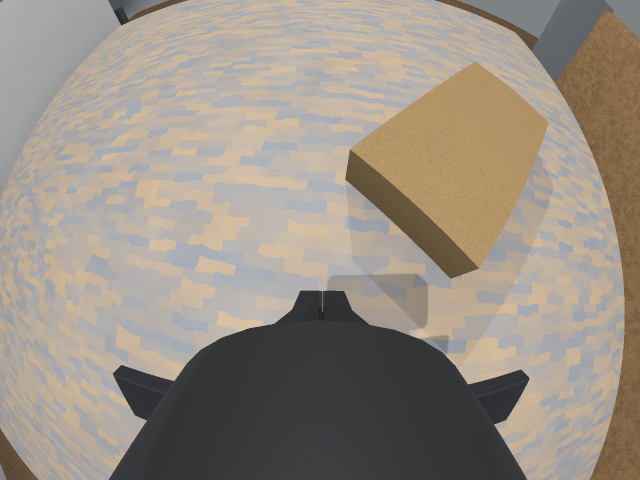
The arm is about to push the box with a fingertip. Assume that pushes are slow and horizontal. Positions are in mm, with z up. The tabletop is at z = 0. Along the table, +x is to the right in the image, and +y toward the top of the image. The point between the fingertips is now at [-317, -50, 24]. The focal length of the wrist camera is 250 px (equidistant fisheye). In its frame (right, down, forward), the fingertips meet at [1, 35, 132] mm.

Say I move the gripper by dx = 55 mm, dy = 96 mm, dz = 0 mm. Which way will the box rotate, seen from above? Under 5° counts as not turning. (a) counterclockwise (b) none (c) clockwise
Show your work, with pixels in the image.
The push goes from [322, 303] to [401, 157].
In the image, it goes mostly up.
The center of mass is at [474, 140]. Projected to the push's height, it's at [477, 136].
The push's line passes left of the center of mass.
Pushing up, left of the center of mass, turns it clockwise.
Answer: c
